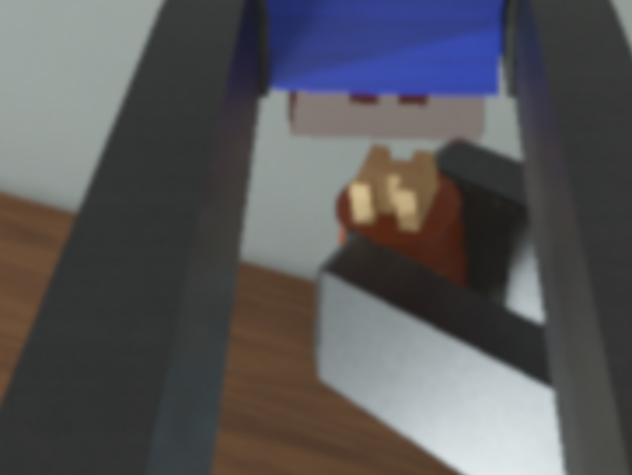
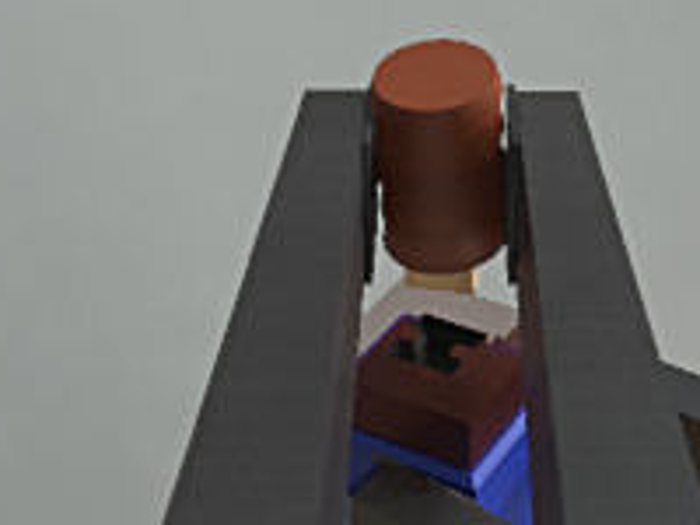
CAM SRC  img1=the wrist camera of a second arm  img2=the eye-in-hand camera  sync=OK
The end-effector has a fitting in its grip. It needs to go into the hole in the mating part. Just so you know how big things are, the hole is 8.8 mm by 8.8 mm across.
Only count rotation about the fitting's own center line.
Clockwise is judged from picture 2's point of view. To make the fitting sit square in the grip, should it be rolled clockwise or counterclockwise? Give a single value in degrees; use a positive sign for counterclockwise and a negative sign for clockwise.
14

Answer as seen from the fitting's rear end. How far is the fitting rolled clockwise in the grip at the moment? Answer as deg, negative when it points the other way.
14

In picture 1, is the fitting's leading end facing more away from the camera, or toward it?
toward
